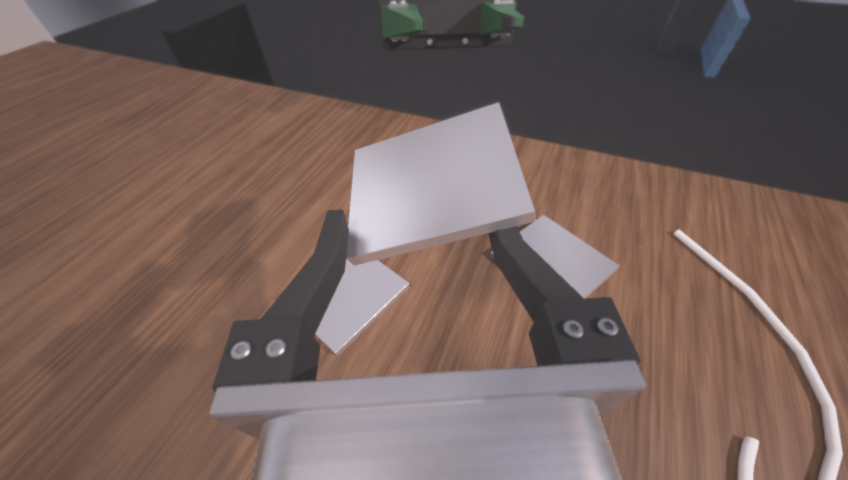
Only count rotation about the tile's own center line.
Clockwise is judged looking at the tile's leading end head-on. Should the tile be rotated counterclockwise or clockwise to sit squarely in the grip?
Counterclockwise

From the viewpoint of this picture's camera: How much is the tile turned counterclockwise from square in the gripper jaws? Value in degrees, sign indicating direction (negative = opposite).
17

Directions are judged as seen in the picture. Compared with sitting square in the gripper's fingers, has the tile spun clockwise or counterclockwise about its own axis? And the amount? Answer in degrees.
17° counterclockwise

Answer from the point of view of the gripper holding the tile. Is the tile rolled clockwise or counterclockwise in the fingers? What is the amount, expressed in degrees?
17° counterclockwise
